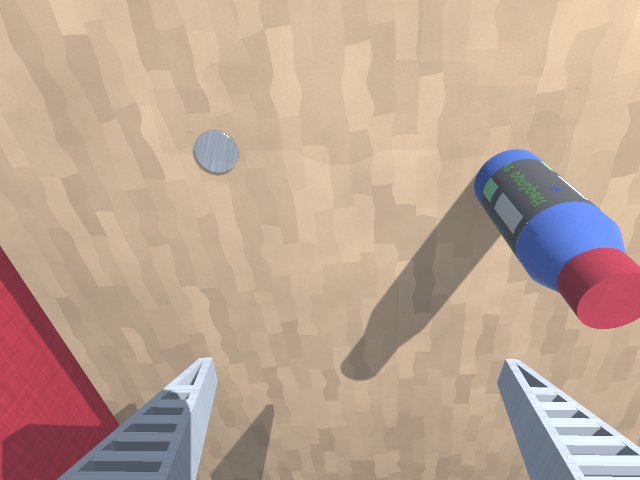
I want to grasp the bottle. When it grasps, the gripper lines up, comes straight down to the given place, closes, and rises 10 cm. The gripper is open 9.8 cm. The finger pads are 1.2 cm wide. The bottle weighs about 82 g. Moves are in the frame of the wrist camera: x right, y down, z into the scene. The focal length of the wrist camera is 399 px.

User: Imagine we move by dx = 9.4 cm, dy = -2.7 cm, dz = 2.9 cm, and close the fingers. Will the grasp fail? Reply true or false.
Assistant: false

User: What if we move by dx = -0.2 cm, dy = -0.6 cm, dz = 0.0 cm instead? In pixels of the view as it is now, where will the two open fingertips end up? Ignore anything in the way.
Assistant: (210, 352) and (496, 353)

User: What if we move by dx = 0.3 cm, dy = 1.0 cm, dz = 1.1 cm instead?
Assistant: (231, 386) and (495, 387)

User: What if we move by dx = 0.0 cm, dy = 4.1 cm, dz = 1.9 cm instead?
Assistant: (227, 459) and (479, 461)

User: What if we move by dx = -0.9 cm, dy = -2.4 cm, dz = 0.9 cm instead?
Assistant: (196, 295) and (463, 295)
